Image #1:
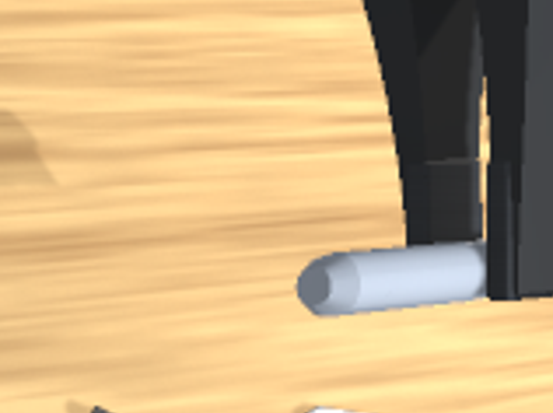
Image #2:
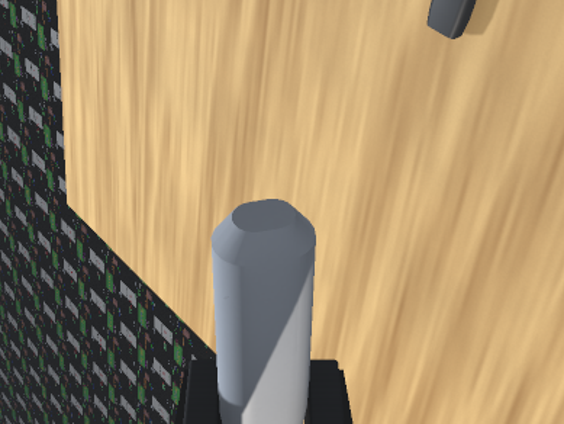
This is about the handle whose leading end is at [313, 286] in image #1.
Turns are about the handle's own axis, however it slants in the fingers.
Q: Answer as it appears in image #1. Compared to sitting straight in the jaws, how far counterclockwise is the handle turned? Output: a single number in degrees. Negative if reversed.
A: +14

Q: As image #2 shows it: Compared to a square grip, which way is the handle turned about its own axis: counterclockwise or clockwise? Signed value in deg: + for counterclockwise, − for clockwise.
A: +14

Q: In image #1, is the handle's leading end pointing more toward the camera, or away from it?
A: Toward
